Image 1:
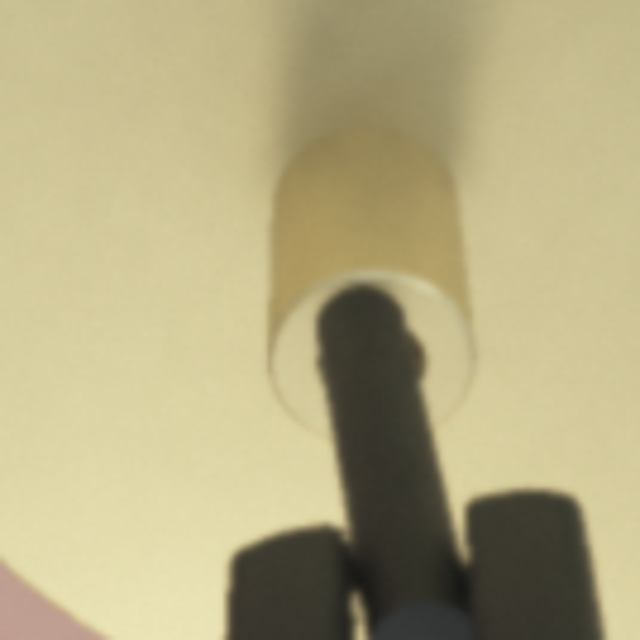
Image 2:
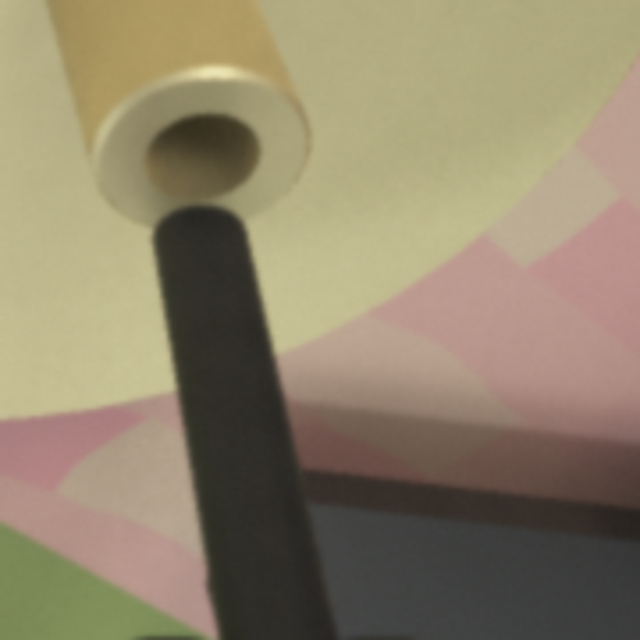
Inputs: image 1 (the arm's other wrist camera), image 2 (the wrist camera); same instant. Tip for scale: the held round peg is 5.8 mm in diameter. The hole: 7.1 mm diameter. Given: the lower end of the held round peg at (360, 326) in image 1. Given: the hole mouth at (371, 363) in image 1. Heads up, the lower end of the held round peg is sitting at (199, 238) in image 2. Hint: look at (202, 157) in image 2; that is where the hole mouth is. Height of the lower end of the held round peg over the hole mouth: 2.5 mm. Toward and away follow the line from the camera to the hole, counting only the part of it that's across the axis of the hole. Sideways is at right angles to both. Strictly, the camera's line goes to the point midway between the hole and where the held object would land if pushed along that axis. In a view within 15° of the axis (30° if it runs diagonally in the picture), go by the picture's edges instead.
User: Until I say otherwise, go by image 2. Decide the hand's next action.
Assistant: Tilt the held round peg's rear end 5 degrees to the right, pivoting on its tip. Move the held round peg 1.7 mm to the right and 4.0 mm toward the viewer. Then slide it straight in.
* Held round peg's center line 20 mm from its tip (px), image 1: (393, 492)
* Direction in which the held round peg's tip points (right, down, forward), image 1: [-0.05, -0.40, 0.92]
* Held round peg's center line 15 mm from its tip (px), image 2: (239, 442)
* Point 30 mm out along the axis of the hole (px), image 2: (352, 586)
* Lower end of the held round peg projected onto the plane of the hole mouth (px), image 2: (190, 209)
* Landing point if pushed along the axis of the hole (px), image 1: (360, 306)
